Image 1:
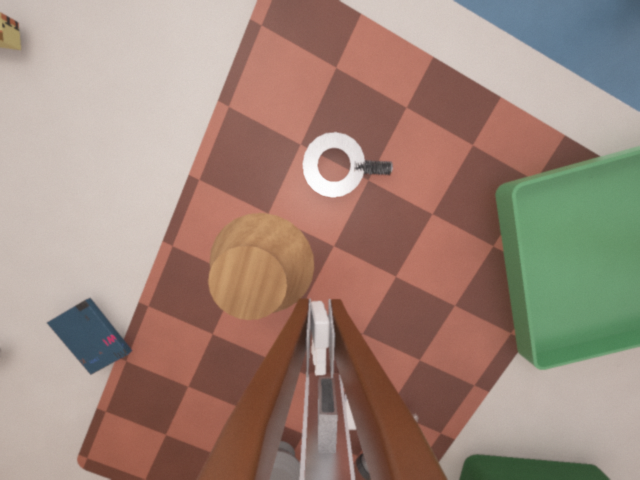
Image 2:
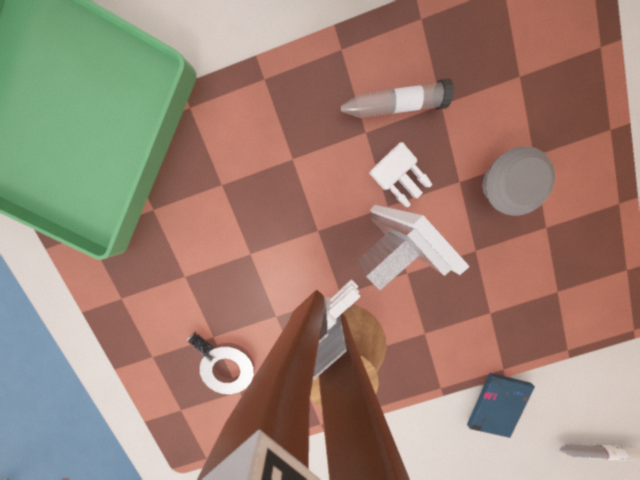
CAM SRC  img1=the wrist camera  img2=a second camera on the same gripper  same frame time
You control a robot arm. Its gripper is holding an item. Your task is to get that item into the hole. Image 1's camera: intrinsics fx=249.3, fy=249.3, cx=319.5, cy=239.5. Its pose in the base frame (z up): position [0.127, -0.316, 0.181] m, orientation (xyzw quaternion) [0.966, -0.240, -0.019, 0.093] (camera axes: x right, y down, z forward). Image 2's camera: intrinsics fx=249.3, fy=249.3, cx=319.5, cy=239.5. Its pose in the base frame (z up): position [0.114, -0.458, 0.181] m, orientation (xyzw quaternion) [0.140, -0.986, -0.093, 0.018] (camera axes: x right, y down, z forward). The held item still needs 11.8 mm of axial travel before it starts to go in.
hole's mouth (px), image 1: (327, 393)
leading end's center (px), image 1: (318, 362)
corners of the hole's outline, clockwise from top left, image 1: (321, 378), (331, 378), (334, 412), (321, 412)
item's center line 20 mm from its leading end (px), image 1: (318, 334)
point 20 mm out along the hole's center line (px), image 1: (328, 364)
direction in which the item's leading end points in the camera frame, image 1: [-0.02, 0.98, 0.19]
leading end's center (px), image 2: (355, 287)
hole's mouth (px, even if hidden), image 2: (367, 274)
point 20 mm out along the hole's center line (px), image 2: (340, 298)
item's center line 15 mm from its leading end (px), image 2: (337, 303)
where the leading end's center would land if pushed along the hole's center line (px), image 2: (370, 274)
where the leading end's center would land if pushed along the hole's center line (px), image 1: (317, 378)
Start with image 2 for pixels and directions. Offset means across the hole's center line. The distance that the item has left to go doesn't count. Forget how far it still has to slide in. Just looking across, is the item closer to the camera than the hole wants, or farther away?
farther away
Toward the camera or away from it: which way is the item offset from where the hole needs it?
Away
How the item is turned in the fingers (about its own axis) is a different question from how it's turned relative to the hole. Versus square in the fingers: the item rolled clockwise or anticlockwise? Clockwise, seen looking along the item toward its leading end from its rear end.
anticlockwise
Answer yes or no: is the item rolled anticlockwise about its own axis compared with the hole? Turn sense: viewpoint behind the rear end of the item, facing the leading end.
yes
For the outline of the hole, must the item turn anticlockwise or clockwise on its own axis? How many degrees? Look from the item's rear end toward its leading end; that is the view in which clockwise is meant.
8 deg clockwise
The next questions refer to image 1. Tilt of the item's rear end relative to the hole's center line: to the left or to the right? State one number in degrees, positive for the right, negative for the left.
0
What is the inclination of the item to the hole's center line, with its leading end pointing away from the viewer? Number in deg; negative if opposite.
0
